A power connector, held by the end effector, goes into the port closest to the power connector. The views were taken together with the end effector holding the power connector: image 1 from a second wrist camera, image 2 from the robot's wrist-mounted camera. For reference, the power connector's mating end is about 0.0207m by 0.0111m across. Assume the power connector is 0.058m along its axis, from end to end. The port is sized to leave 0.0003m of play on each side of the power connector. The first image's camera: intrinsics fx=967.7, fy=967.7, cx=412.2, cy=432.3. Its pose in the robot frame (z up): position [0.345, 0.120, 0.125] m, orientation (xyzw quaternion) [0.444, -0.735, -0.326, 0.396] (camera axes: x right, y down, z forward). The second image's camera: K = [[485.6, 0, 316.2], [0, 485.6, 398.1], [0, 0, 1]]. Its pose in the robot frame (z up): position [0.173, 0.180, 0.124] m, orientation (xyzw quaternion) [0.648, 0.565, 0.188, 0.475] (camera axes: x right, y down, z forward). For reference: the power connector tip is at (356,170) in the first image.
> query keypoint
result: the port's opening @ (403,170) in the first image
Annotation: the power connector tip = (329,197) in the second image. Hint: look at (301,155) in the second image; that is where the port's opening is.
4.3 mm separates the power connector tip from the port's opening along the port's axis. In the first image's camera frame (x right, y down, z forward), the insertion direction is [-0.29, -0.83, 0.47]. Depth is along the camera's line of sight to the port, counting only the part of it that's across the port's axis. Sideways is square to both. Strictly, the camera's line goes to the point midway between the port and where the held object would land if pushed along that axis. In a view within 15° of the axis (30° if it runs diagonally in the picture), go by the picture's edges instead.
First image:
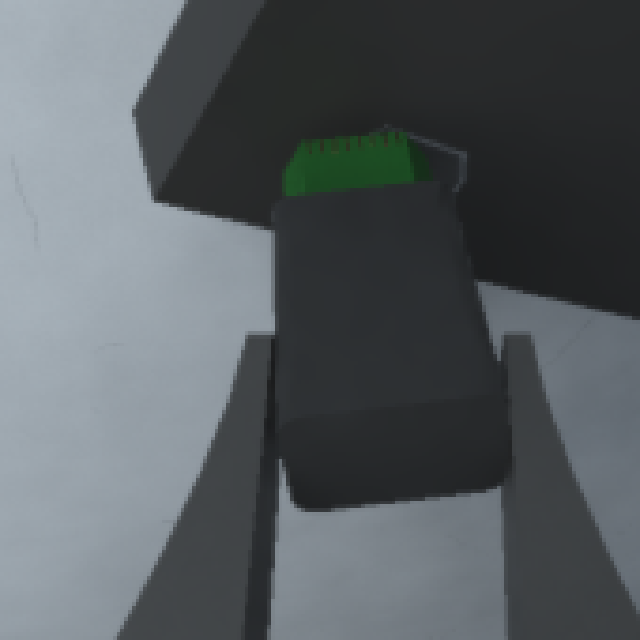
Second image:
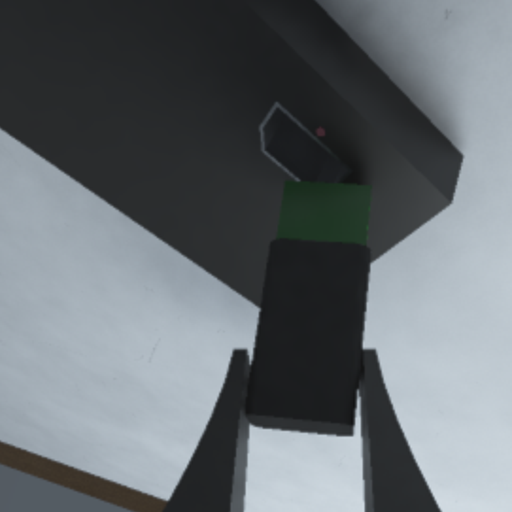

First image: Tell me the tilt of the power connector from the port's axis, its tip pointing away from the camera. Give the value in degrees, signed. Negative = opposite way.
18

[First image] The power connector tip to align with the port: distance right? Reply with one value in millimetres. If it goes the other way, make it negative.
6.6

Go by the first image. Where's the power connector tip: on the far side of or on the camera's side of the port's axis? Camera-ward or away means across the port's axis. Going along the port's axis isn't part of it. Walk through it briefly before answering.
The first image: tip at (356,170), port at (403,170)
The second image: tip at (329,197), port at (301,155)
Let g be the gap along the axis, d the offset away from the first image's camera, and s the offset to the right in the first image
s ≈ -6.6 mm
In the first image it looks -2.7 mm out along the axis: 0.74 g + 0.68 d + 0.02 s = -2.7
In the second image it looks 4.4 mm out along the axis: 0.61 g - 0.6 d + 0.51 s = 4.4
Solving: g = 4.4 mm, d = -8.5 mm
So: camera's side

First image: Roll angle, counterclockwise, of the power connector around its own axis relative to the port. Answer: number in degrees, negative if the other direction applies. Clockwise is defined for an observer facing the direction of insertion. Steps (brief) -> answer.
Across its tip, its midline runs from (285,178) to (427,162)
Matched to the port, that would run from (292,138) to (416,200)
So it's rolled about 36° counterclockwise
So: 36

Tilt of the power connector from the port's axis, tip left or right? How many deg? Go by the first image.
right, 6 degrees

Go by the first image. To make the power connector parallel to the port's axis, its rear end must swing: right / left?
right
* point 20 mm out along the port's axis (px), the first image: (443,267)
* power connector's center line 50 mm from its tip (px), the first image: (389,403)
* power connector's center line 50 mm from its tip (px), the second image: (304,390)
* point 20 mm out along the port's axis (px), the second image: (273,208)
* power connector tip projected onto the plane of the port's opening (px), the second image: (333,186)
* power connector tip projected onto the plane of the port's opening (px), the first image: (348,150)
